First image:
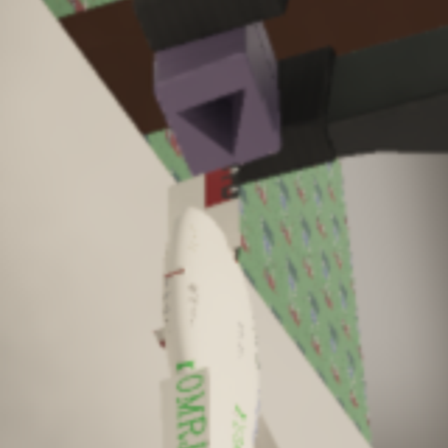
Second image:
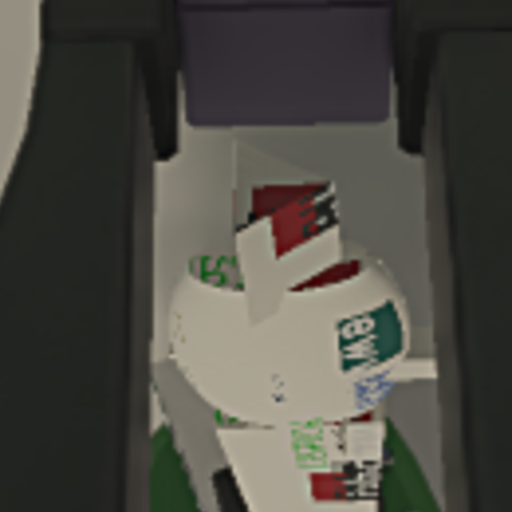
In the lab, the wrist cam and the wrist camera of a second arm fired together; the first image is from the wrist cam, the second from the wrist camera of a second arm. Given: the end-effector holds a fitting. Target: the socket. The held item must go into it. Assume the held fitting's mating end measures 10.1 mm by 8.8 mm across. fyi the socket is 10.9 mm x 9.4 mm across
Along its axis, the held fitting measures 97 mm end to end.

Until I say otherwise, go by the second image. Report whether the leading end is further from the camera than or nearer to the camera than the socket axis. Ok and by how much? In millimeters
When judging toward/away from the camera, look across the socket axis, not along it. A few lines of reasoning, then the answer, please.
The second image: leading end at (267, 184), socket at (286, 53)
The first image: leading end at (211, 190), socket at (218, 119)
Let g be the gap along the axis, d the offset away from the second image's camera, and s the offset to the right in the second image
s ≈ -1.9 mm
In the second image it looks 11.5 mm out along the axis: 0.59 g - 0.81 d - 0.01 s = 11.5
In the first image it looks 8.9 mm out along the axis: 0.51 g + 0.3 d + 0.81 s = 8.9
Solving: g = 20.2 mm, d = 0.5 mm
Answer: 0.5 mm further
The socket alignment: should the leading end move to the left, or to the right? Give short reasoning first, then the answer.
Leading end at (267, 184), socket at (286, 53)
Gap along the axis ≈ 20.1 mm
Pushed straight in, it lands at (262, 49)
Its miss has a component of 23.8 px to the left
Scale that way ≈ 12.52 px/mm
Offset = 23.8 / 12.52 = 1.9 mm
Answer: Right
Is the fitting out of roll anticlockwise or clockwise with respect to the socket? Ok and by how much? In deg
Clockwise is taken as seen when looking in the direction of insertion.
0°
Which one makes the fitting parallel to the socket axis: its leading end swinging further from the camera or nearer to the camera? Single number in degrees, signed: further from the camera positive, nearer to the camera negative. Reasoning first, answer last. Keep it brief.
Leading end at (267, 184)
50 mm back along its center line: (302, 423)
If it were straight, that would be at (277, 432)
The difference has a component of 7.1 px further from the camera
At about 8.6 px/mm, that's 7.1 / 8.6 = 0.8 mm
Its tail end leans asin(0.8 / 50) = 1° that way, so its leading end points nearer to the camera
Answer: 1
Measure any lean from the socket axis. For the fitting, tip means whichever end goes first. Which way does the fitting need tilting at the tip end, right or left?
Right
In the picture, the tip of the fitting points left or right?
left
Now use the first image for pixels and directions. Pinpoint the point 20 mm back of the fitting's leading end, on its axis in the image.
(212, 290)
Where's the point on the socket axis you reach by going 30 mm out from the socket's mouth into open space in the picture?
(219, 245)
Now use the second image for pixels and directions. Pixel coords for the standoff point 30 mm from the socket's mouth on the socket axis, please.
(290, 245)
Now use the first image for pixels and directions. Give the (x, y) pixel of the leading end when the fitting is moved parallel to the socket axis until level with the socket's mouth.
(210, 108)
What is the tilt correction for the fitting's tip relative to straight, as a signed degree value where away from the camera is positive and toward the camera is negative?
+3°
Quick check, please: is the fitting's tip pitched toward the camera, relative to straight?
Yes
